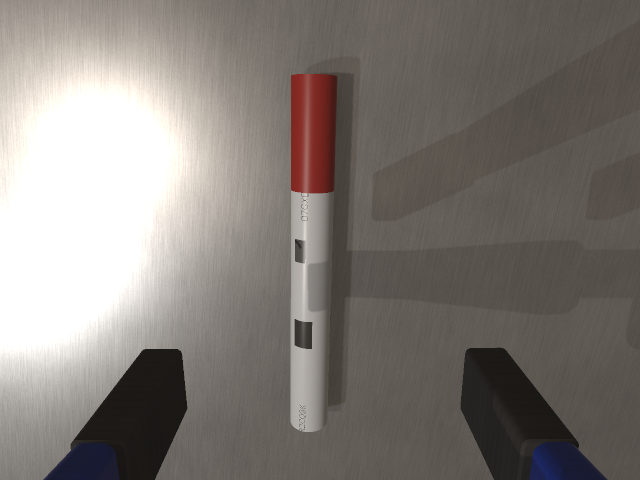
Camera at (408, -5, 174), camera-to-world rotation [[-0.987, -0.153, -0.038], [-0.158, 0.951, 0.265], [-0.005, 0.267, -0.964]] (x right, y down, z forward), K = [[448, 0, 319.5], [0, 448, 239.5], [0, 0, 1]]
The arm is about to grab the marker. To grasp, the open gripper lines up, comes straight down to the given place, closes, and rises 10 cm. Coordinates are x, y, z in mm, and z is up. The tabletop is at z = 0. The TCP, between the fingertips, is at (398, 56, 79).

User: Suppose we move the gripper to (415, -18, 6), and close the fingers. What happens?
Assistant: It's held firmly, and lifts cleanly.

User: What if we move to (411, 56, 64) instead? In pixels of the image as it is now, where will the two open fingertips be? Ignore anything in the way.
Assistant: (153, 343) and (399, 342)

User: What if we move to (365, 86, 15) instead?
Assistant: (309, 366) and (477, 365)

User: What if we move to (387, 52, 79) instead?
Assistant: (231, 372) and (509, 372)

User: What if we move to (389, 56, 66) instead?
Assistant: (233, 358) and (480, 357)

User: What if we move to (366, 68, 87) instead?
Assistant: (308, 467) and (596, 467)
